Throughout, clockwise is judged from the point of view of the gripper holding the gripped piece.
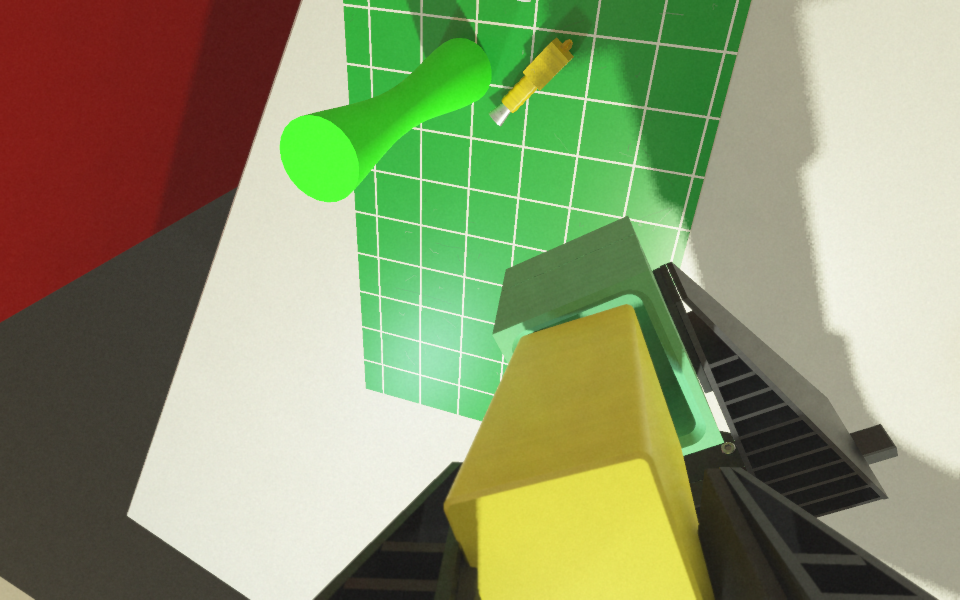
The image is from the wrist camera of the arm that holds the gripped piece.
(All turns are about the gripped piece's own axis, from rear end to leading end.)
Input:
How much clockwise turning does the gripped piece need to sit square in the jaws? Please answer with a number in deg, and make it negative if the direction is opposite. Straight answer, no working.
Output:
21

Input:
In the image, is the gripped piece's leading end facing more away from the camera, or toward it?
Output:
away
